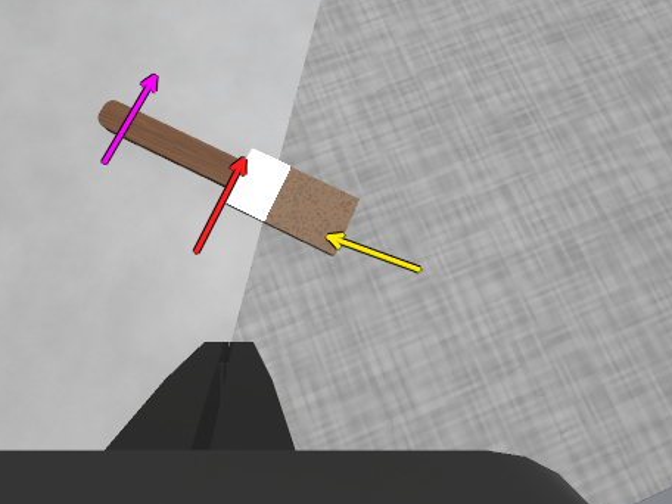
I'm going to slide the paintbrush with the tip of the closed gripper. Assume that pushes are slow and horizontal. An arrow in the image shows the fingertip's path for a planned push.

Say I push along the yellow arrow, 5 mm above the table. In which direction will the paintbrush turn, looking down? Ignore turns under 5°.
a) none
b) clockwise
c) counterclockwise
a
